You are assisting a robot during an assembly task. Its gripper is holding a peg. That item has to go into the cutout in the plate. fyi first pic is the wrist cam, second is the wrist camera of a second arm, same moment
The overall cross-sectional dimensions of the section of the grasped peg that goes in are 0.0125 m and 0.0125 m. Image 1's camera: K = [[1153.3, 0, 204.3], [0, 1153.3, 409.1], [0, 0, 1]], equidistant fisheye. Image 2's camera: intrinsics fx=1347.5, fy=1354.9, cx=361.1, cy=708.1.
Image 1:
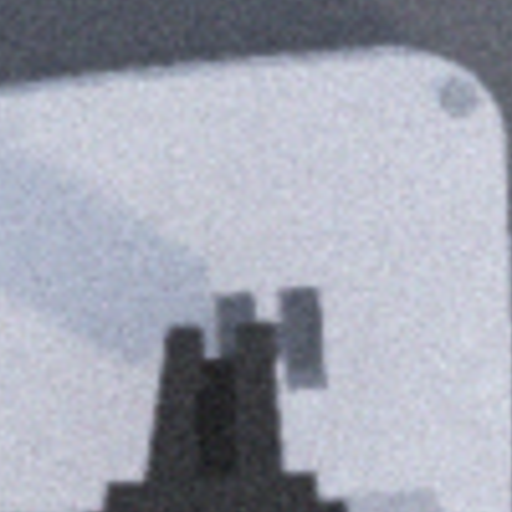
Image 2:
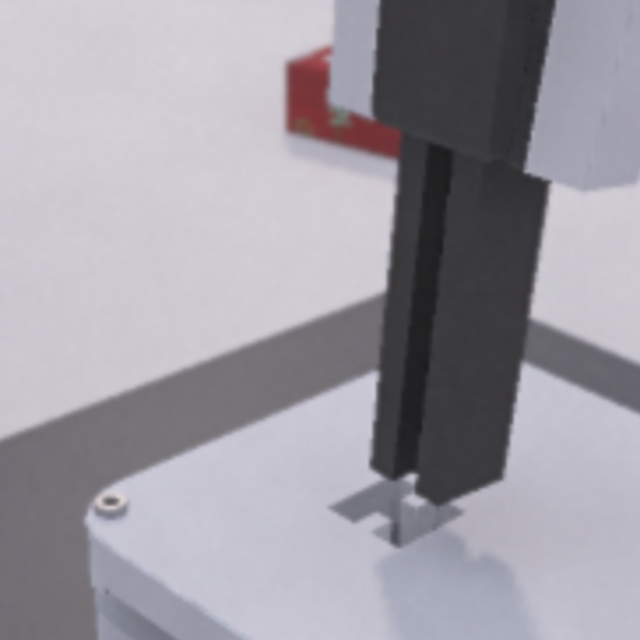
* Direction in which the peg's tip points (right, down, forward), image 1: [0.02, -0.42, 0.91]
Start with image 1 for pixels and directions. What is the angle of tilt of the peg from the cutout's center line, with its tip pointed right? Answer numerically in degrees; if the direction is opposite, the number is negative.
-1
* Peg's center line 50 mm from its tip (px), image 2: [489, 60]
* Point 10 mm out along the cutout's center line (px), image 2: [401, 444]
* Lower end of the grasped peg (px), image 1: [223, 370]
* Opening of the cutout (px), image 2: [396, 509]
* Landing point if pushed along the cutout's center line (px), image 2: [431, 525]
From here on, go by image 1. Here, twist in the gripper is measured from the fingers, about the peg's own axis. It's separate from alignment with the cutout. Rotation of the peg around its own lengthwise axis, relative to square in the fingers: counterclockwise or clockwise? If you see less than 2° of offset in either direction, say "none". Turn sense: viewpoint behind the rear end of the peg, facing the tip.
none
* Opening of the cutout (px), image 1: [270, 342]
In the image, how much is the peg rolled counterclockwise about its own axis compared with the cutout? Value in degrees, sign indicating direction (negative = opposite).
-2
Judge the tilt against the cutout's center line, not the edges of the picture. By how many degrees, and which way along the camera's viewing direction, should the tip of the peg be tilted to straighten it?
4° away from the camera
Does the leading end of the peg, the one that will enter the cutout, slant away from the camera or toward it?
toward
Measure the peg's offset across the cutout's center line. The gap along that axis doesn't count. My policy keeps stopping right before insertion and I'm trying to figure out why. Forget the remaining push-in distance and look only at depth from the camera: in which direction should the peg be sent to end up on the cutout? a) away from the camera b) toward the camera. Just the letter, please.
b
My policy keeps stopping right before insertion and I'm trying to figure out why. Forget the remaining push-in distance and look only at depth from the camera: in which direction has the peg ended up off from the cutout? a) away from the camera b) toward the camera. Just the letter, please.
a
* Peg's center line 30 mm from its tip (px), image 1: [220, 490]
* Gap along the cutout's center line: 7 mm
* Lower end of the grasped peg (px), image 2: [436, 476]
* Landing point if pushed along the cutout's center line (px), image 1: [225, 351]
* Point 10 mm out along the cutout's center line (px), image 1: [271, 367]
